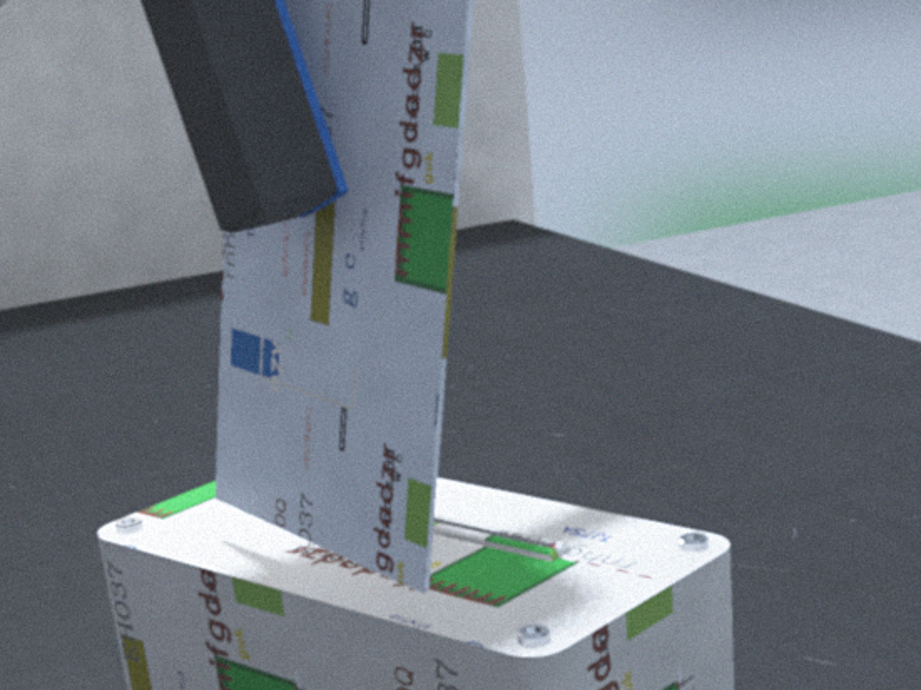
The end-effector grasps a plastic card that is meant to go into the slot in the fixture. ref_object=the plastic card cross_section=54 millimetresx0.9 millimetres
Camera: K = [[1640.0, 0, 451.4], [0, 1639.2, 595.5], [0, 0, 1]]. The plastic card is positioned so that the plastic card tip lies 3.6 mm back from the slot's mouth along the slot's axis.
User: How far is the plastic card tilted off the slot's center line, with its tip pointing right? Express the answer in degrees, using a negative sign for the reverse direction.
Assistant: -10
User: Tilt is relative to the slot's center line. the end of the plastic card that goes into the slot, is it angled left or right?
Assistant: left
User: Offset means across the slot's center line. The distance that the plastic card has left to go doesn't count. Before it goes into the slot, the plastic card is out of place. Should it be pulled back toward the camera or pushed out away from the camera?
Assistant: Pushed out
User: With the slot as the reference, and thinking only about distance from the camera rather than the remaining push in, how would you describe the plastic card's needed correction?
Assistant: Further from the camera
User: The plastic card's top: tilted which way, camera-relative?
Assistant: Away from the camera.
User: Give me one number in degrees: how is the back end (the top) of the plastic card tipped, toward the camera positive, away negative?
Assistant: -4°
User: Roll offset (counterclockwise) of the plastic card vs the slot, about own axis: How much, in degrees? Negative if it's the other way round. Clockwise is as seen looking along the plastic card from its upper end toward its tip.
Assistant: -8
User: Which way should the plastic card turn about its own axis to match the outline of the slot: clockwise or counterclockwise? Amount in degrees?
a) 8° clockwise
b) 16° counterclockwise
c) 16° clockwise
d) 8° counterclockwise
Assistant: d
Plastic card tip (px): (314, 543)
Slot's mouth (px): (422, 517)
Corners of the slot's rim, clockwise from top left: (308, 493), (314, 490), (550, 543), (544, 546)
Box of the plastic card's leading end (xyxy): [219, 501, 422, 591]
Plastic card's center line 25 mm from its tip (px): (322, 384)
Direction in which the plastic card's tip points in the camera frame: [-0.08, 0.94, 0.32]
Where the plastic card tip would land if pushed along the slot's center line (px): (317, 564)
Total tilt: 11°
